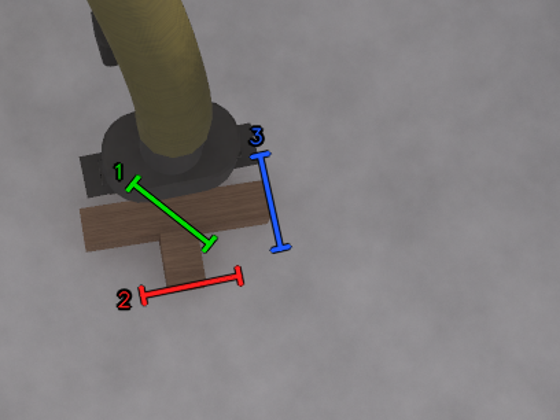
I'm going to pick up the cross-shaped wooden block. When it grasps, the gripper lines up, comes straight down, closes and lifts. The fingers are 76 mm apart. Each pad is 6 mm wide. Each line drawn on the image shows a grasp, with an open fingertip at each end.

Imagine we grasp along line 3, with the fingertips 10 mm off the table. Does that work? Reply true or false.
false
